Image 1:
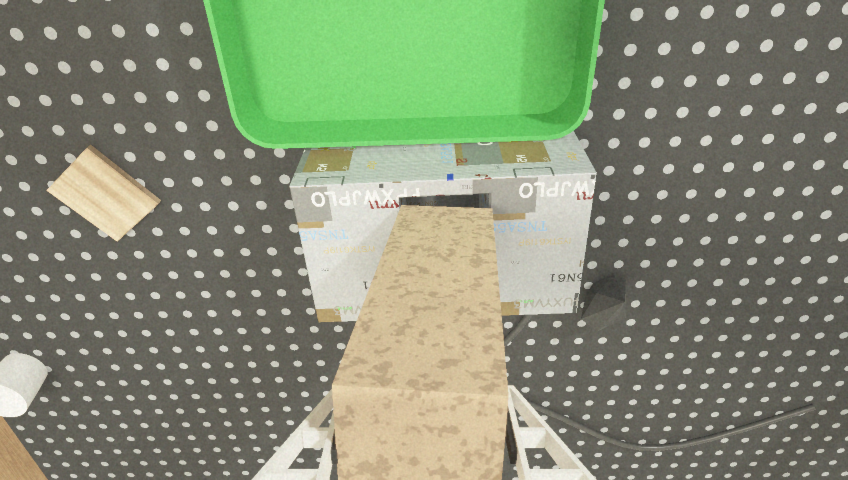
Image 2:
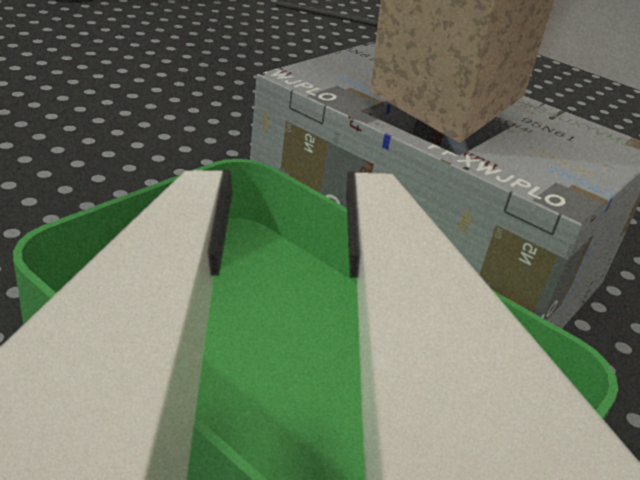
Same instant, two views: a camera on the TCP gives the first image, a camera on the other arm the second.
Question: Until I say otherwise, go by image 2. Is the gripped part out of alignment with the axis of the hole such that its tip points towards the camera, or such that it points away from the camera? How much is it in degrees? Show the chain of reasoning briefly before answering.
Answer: If it were straight, the gripped part would be seen about 70° from end-on
It's seen about 57° from end-on
Its rear end leans 70 - 57 = 13° towards the camera, so its tip points away from the camera
=> Away, 13 degrees
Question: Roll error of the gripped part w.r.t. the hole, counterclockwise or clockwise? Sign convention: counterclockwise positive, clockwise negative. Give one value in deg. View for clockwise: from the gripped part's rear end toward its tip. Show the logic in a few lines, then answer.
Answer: Across its tip, its midline runs from (405,71) to (493,118)
Matched to the hole, that would run from (403,72) to (494,117)
So it's rolled about 3° clockwise
=> -3
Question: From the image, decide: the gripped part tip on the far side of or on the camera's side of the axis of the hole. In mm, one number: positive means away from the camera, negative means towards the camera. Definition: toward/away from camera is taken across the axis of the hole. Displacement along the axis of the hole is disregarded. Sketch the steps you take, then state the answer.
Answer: Image 2: tip at (447,93), hole at (439,117)
Image 1: tip at (445,248), hole at (444,234)
Let g be the gap along the axis, d the offset away from image 2's camera, and s the offset to the right in image 2
s ≈ 0.8 mm
In image 2 it looks 9.3 mm out along the axis: 0.93 g + 0.38 d = 9.3
In image 1 it looks 6.7 mm out along the axis: 0.56 g + 0.75 d + 0.35 s = 6.7
Solving: g = 9.4 mm, d = 1.6 mm
=> 1.6
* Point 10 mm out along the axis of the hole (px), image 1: (445,246)
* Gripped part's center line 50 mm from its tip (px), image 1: (438,299)
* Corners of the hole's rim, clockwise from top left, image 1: (398,198), (489,194), (487,267), (404,270)
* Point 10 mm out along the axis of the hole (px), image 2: (445,93)
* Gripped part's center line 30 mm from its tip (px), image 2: (463,20)
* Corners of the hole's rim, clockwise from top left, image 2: (363,111), (423,87), (512,124), (458,154)
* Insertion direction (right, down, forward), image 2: [-0.13, 0.82, 0.56]
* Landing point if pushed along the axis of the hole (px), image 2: (441,116)
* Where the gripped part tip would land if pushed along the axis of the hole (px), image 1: (444,237)
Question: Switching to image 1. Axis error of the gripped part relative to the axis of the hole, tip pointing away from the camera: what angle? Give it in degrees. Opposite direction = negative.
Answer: 13
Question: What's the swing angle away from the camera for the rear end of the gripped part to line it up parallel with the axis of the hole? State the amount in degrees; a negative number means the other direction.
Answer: 13
